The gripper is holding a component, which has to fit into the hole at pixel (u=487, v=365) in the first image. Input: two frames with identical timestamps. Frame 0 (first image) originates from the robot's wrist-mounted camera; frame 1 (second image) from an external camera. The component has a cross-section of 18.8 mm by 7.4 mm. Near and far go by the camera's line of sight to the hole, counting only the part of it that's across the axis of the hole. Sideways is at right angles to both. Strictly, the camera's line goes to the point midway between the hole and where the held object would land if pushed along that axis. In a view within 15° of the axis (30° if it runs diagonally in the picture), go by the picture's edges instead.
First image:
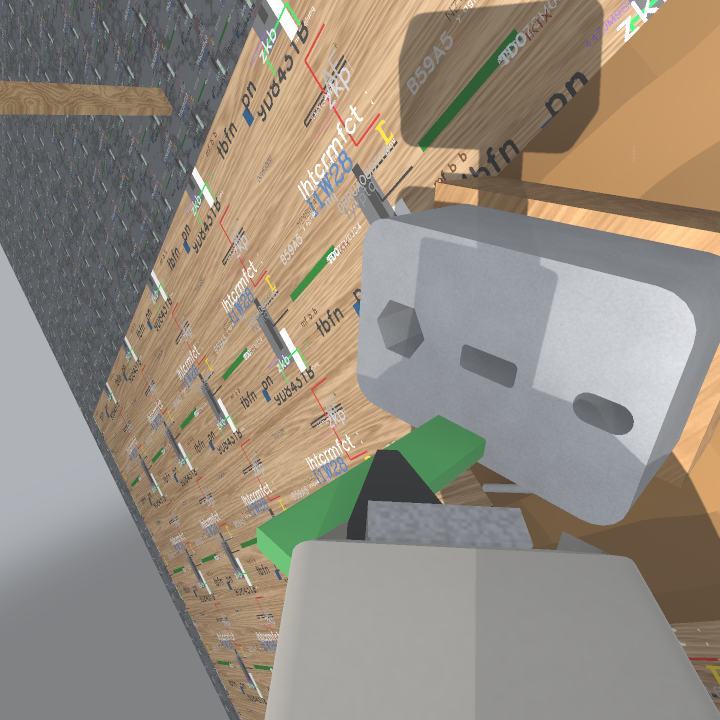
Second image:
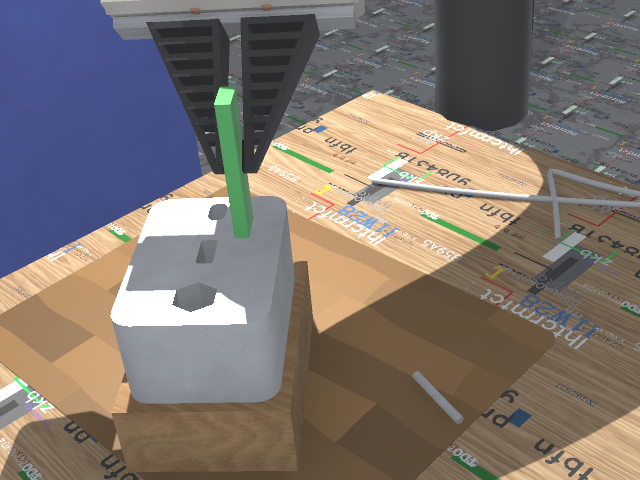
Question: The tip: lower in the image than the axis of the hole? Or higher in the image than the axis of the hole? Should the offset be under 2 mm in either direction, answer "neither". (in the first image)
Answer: Lower
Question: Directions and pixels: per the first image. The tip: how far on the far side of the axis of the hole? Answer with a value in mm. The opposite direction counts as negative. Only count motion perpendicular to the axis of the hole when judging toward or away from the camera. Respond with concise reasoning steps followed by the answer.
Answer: The first image: tip at (459, 435), hole at (487, 365)
The second image: tip at (244, 227), hole at (206, 251)
Let g be the gap along the axis, d the offset away from the first image's camera, and s the offset downward in the first image
s ≈ 13.8 mm
In the first image it looks 19.0 mm out along the axis: 0.6 g + 0.8 d - 0.05 s = 19.0
In the second image it looks 8.6 mm out along the axis: 0.82 g - 0.45 d + 0.34 s = 8.6
Solving: g = 12.9 mm, d = 14.9 mm
Answer: 14.9
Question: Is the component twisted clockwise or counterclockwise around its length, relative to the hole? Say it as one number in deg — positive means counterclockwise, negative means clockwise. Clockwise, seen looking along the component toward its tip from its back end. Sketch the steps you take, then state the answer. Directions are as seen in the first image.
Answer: Across its tip, its midline runs from (435, 423) to (484, 449)
Matched to the hole, that would run from (435, 423) to (484, 449)
So it's rolled about 0°
Answer: 0
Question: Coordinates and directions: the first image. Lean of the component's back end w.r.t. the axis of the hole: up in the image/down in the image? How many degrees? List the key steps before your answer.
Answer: Tip at (459, 435)
50 mm back along its center line: (348, 513)
If it were straight, that would be at (348, 513)
The difference has a component of 0.0 px up in the image
At about 3.99 px/mm, that's 0.0 / 3.99 = 0.0 mm
Its back end leans asin(0.0 / 50) = 0° that way
Answer: 0°
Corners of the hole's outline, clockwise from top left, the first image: (462, 342), (518, 365), (512, 389), (459, 366)
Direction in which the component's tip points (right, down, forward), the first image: [0.70, -0.30, 0.65]
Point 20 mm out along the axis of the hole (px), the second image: (201, 218)
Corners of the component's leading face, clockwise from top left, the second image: (239, 217), (253, 216), (249, 238), (234, 238)
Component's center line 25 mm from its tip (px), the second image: (237, 184)
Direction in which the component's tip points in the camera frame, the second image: [0.07, 0.82, 0.57]
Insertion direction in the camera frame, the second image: [0.07, 0.82, 0.57]
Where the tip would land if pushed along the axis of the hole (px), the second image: (247, 248)
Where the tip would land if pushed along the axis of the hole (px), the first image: (481, 420)
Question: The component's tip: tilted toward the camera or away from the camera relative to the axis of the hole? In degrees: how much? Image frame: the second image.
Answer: 0°
